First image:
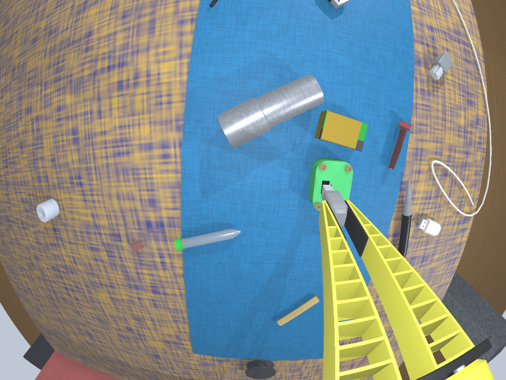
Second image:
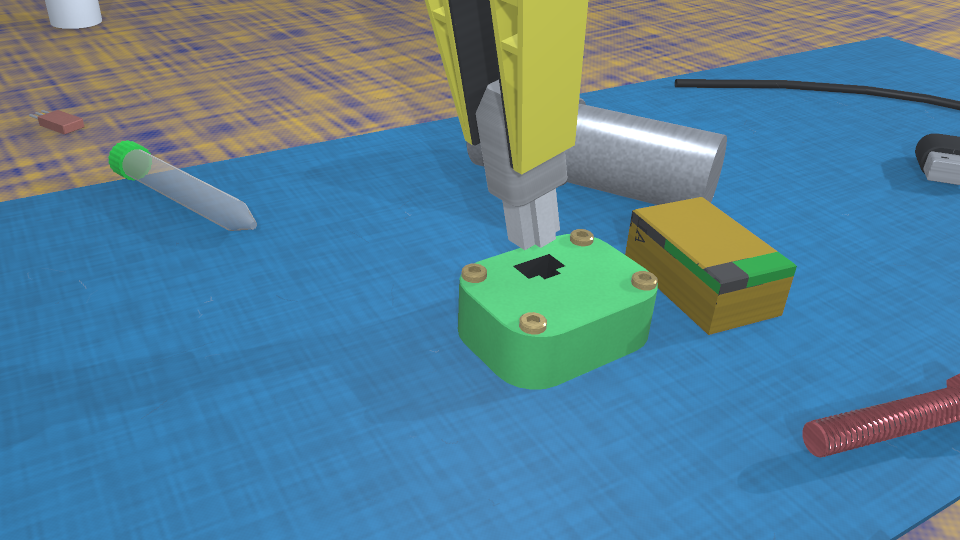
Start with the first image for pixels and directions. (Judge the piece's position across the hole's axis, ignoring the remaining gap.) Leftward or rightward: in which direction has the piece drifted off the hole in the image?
Leftward
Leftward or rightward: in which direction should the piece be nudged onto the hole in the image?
Rightward
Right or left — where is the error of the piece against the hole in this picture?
Left
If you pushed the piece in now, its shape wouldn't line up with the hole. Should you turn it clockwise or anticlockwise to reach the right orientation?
Turn it clockwise.
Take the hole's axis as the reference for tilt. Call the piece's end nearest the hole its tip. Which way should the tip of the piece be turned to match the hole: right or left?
Left
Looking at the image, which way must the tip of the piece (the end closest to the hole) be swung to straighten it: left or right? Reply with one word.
left
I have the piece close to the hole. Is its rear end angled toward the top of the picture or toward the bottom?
Bottom
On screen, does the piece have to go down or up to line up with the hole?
Up
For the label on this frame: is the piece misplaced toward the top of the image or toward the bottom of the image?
Bottom
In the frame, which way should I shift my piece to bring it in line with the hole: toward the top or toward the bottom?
top
